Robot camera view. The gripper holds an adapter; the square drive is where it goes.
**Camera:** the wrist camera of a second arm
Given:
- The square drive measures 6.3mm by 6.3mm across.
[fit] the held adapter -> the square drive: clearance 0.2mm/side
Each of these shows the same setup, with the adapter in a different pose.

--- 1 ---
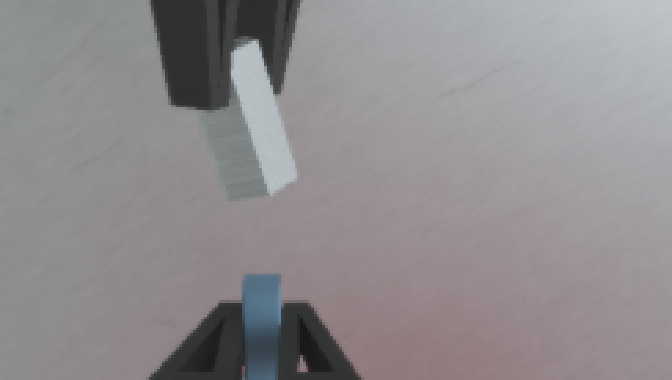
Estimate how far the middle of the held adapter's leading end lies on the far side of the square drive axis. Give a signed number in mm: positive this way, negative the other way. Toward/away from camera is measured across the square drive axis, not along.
4
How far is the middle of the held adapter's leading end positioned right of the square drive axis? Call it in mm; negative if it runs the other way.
0
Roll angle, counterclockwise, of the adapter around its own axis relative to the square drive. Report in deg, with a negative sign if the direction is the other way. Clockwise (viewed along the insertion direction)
-11.7
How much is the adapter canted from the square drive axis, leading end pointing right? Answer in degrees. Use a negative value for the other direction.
15.3
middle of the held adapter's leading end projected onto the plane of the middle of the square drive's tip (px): (262,272)

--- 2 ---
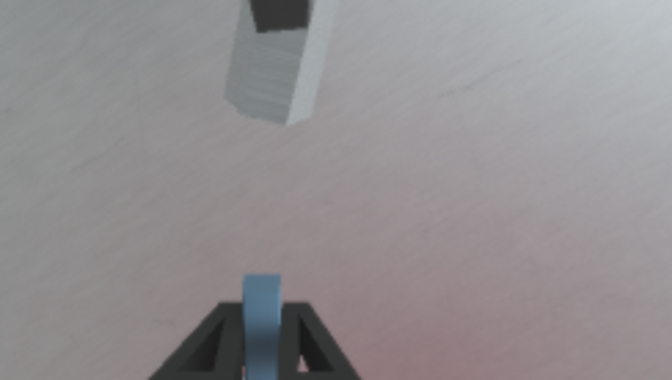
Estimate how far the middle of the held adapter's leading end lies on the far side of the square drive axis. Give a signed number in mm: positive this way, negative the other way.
1
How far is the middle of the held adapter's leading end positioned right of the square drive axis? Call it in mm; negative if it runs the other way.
2
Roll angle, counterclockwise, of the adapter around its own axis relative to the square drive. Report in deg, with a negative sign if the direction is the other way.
-2.3
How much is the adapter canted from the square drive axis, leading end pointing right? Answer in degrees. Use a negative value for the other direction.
-13.2
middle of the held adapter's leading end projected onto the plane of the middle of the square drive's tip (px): (271,281)

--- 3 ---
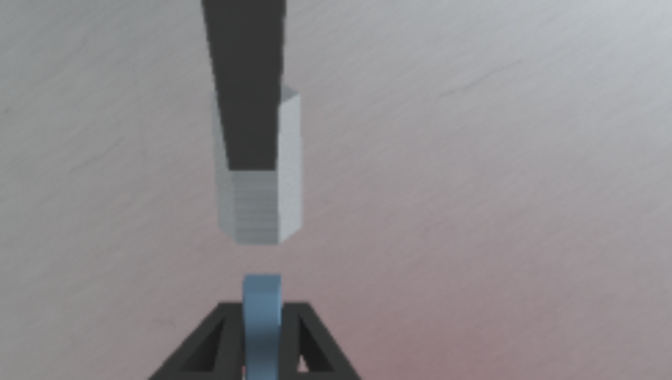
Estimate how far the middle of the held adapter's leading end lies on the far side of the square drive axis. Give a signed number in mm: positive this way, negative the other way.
0
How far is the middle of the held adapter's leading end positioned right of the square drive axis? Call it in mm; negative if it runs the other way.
0
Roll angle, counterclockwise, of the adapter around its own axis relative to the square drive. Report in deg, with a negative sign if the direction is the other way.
0.0
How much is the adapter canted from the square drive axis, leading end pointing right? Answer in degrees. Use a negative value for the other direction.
0.0
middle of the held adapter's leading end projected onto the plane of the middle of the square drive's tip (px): (261,283)

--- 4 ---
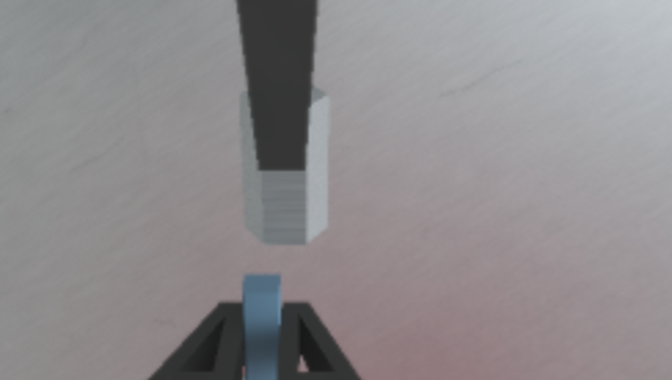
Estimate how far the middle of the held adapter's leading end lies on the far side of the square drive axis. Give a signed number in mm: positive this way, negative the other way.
0
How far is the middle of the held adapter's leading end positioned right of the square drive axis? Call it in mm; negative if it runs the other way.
4
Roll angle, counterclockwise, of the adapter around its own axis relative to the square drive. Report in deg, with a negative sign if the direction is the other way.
0.0
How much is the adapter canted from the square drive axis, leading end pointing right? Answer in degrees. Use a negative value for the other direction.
0.0
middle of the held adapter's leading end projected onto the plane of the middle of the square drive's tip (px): (286,281)

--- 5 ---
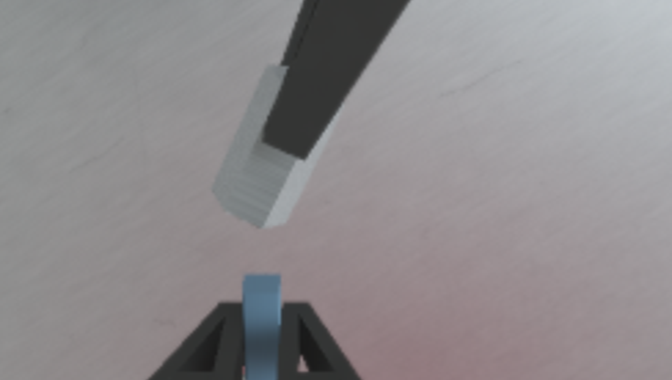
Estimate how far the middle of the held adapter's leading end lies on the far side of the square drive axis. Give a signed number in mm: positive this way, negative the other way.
3
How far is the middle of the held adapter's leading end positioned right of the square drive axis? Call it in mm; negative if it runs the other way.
-2
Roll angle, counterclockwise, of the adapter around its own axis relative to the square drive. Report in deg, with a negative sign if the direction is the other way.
-5.5
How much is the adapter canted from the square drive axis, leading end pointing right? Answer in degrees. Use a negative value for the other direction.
-25.5
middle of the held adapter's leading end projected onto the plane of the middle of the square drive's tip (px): (250,274)

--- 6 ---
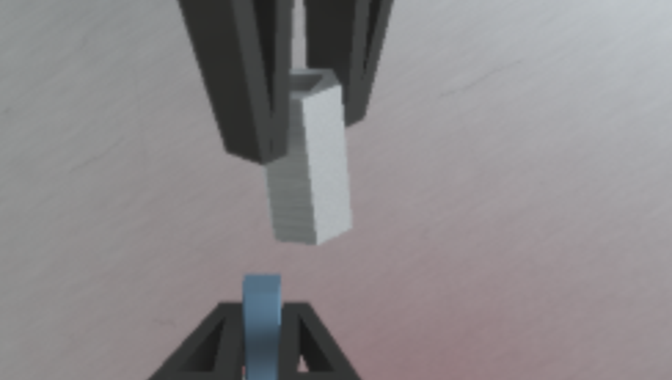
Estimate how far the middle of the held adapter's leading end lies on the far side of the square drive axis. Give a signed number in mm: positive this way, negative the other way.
-7
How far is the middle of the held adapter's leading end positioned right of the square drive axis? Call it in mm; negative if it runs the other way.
8
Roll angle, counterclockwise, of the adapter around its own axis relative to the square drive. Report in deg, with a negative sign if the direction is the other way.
-20.8
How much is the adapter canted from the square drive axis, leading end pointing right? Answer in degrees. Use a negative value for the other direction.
5.6
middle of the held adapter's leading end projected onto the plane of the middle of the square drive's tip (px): (310,306)

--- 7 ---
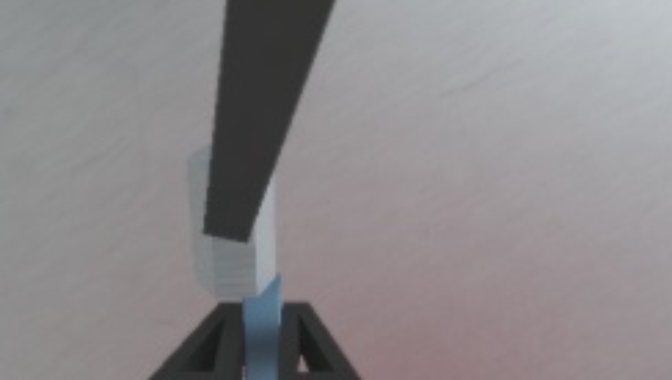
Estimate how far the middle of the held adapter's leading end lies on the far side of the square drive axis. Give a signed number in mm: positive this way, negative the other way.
1
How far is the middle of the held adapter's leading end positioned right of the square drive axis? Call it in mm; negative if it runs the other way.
-4
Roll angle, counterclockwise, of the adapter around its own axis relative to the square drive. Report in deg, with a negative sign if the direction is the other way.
5.5
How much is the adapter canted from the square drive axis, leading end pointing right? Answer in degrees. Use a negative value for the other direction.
-0.1
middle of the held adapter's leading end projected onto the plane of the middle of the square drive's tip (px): (235,282)

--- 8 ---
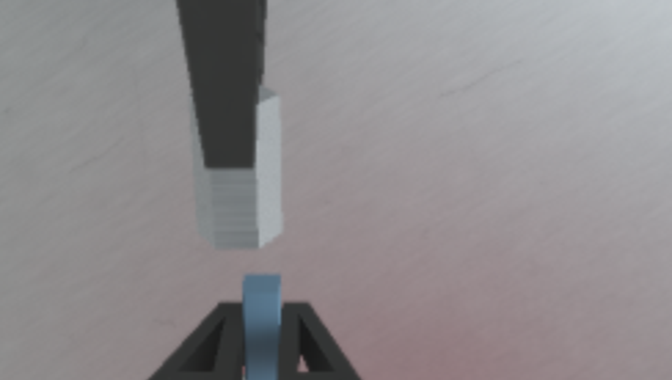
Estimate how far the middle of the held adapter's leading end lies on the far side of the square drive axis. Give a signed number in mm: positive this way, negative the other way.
-2
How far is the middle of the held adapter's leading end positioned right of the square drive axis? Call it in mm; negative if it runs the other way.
-3
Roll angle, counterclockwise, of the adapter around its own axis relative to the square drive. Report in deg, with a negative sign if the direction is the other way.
0.0
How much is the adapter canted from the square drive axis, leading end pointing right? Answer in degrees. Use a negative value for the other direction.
-0.3
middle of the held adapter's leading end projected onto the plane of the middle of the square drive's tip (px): (242,291)
